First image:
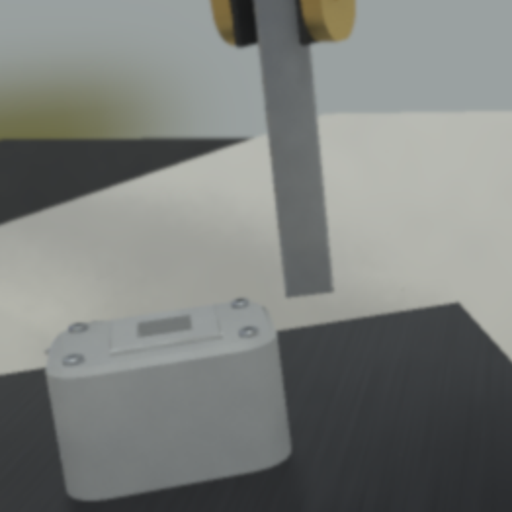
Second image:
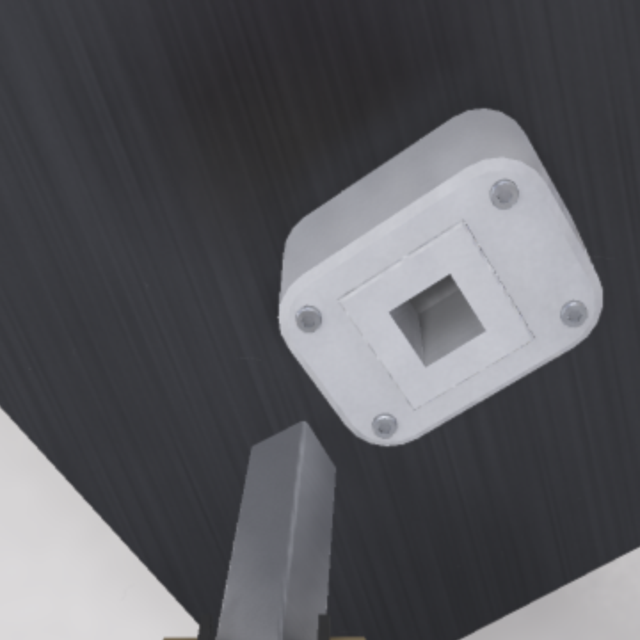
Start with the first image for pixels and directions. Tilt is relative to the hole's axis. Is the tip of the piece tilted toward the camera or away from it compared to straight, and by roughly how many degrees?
Away from the camera, 2.6°
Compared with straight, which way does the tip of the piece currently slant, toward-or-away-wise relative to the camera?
Away from the camera
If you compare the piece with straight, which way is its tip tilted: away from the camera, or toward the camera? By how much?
Away from the camera, 2.6 degrees
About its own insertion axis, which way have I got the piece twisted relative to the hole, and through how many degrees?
Clockwise, through 4.0 degrees.
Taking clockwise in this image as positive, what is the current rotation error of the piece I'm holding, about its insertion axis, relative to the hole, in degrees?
+4.0°
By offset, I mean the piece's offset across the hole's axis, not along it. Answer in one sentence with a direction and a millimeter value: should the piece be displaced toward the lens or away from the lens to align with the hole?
It should be displaced 7.5 mm toward the lens.
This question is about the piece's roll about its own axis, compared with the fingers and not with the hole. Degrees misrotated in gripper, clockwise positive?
-29.3°
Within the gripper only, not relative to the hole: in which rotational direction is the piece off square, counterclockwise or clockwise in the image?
Counterclockwise
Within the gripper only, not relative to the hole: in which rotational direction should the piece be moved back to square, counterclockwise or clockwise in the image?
Clockwise
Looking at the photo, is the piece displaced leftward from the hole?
No
